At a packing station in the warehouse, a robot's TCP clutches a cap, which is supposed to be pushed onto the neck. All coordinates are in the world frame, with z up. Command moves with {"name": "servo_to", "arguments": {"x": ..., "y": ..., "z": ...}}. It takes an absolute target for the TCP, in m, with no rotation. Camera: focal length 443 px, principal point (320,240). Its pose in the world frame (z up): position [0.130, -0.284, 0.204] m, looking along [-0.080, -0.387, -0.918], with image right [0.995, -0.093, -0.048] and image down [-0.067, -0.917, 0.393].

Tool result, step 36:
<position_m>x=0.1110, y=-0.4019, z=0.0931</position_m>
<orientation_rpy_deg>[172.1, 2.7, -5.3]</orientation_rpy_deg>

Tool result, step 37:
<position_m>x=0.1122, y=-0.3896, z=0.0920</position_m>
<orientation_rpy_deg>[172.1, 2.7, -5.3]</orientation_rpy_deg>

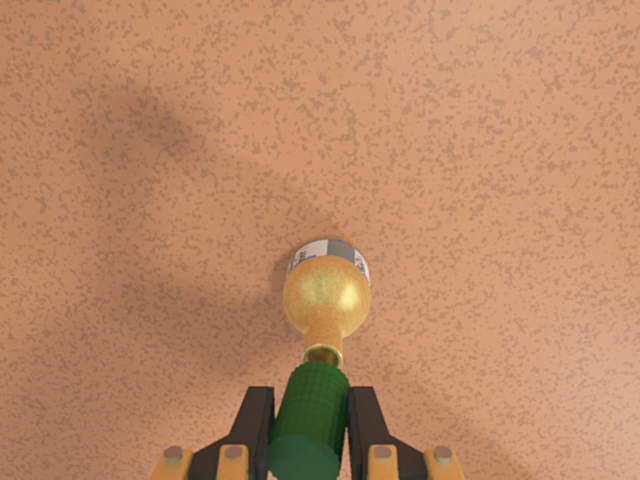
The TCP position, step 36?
x=0.1110, y=-0.4019, z=0.0931
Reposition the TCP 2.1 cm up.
{"name": "servo_to", "arguments": {"x": 0.1122, "y": -0.3896, "z": 0.1130}}
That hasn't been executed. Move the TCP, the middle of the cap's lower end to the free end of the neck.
{"name": "servo_to", "arguments": {"x": 0.1130, "y": -0.3872, "z": 0.0814}}
